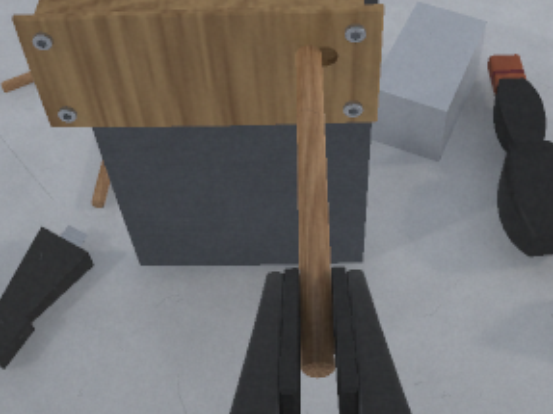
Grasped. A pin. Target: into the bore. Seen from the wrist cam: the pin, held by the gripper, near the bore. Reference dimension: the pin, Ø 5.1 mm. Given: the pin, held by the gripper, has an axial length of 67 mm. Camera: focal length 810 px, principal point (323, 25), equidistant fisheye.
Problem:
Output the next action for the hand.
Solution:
Move the pin 3 mm right and 2 mm farther from the camera. Then guide it straight in.

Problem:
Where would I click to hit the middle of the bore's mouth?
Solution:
(323, 56)

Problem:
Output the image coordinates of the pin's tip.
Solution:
(308, 52)

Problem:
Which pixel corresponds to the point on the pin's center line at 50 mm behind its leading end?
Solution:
(315, 273)

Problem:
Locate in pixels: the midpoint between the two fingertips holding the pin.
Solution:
(315, 292)

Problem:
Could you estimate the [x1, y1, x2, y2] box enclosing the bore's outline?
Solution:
[310, 46, 337, 66]

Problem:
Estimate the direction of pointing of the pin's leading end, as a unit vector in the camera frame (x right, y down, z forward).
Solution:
[-0.03, -0.68, 0.73]

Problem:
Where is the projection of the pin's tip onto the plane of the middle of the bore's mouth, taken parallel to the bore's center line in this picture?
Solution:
(308, 51)
